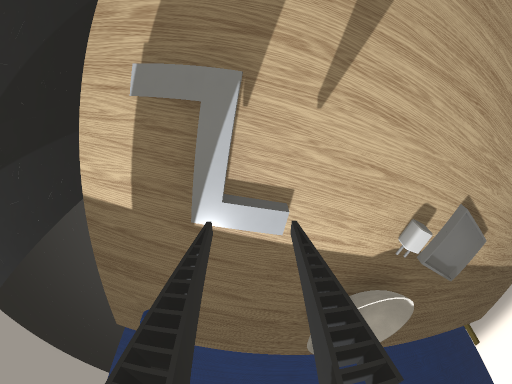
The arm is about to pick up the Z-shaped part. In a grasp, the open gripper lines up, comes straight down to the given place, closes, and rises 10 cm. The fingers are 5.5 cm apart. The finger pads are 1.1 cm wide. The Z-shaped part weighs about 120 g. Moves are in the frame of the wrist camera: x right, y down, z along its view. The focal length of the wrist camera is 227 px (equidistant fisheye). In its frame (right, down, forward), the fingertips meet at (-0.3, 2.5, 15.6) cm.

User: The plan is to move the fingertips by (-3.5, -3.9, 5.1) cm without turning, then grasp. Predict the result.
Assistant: It's held firmly, and lifts cleanly.

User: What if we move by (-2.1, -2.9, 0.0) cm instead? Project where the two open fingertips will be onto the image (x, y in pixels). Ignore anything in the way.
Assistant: (183, 187) and (261, 186)

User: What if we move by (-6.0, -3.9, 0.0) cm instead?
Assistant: (136, 173) and (205, 171)

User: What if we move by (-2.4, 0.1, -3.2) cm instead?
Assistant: (163, 237) and (257, 238)

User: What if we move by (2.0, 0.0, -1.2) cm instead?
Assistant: (239, 231) and (323, 229)
